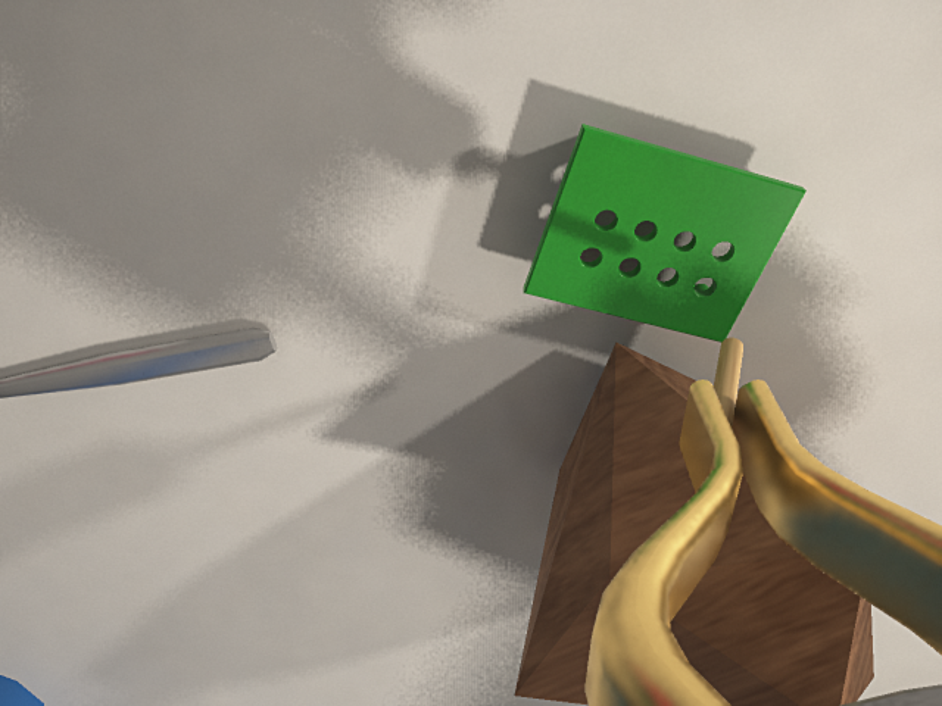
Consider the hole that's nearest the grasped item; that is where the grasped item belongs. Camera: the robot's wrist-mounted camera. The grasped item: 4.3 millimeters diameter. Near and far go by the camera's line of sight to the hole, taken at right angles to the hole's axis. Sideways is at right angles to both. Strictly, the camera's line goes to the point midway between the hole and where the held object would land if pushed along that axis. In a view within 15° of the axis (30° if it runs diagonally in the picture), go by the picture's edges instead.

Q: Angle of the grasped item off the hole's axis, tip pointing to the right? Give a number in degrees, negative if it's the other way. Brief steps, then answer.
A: Tip at [732, 345]
10 mm back along its center line: [727, 373]
If it were straight, that would be at [747, 374]
The difference has a component of 17.3 px to the left
At about 5.55 px/mm, that's 17.3 / 5.55 = 3.1 mm
Its tail end leans asin(3.1 / 10) = 18° that way, so its tip points to the right
So: 18

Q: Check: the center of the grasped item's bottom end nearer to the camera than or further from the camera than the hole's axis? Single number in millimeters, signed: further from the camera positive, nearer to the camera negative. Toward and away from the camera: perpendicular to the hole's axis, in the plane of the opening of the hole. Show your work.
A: Tip at [732, 345], hole at [705, 287]
Gap along the axis ≈ 21.5 mm
Pushed straight in, it lands at [704, 292]
Its miss has a component of 4.7 px further from the camera
Scale that way ≈ 3.82 px/mm
Offset = 4.7 / 3.82 = 1.2 mm
So: 1.2

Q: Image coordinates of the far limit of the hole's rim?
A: [709, 295]

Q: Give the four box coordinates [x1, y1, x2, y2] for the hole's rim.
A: [694, 278, 715, 296]

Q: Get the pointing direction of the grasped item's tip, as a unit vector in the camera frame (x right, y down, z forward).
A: [0.34, -0.55, 0.76]

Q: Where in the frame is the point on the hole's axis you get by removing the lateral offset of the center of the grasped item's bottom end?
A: [732, 339]
